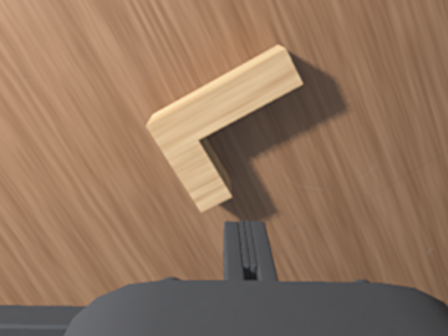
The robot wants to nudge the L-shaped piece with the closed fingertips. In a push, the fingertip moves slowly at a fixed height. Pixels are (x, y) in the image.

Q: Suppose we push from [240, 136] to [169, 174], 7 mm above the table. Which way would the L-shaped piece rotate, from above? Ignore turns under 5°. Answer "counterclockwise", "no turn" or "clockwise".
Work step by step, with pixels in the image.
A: In the image, it goes mostly left.
The center of mass is at [215, 123].
The push's line passes below the center of mass.
Pushing left, below the center of mass, turns it clockwise.
Answer: clockwise
